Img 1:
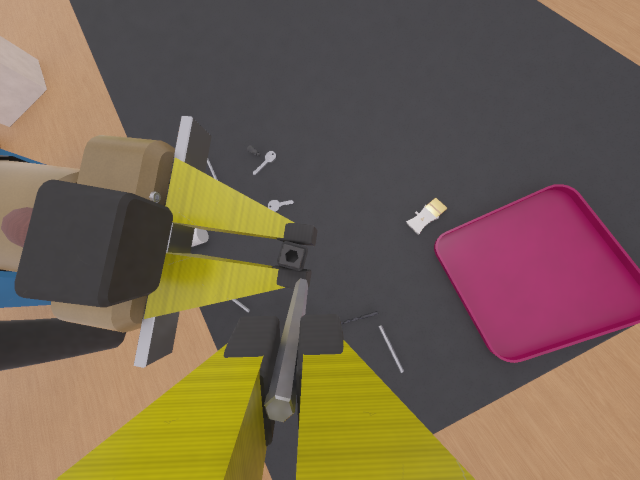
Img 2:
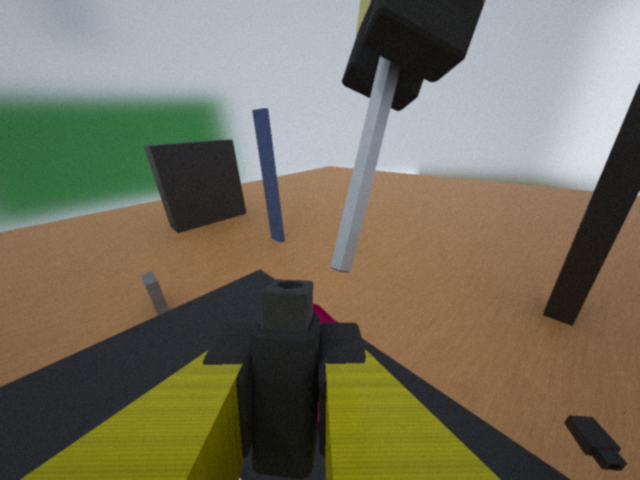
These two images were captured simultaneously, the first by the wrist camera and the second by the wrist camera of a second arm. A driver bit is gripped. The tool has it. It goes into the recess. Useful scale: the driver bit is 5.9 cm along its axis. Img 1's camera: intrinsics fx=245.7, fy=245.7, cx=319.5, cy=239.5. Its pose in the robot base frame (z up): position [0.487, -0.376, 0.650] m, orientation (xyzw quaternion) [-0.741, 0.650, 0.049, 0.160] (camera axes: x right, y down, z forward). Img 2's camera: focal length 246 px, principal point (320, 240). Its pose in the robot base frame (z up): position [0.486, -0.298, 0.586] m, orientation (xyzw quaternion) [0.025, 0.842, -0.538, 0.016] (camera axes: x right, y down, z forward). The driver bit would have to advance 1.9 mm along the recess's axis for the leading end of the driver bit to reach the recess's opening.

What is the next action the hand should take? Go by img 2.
Tilt the driver bit's tail end 12° left, pivoting on its leading end. Shift the driver bit 10 mm left and 6 mm towards the camera. Then push it straight in.
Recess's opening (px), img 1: (291, 256)
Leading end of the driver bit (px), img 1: (302, 283)
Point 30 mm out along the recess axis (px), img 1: (285, 258)
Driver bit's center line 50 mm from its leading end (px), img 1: (286, 370)
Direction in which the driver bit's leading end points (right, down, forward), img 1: [-0.01, -0.15, 0.99]
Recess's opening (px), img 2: (289, 284)
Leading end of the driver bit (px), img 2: (340, 269)
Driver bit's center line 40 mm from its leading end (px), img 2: (387, 74)
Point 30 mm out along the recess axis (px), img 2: (291, 119)
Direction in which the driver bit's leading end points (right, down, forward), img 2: [-0.22, 0.97, 0.08]
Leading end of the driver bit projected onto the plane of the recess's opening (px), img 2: (339, 278)
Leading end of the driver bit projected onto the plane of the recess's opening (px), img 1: (302, 283)
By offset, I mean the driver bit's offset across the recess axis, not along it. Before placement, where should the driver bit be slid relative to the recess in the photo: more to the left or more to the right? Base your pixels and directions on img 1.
It should be slid more to the left.
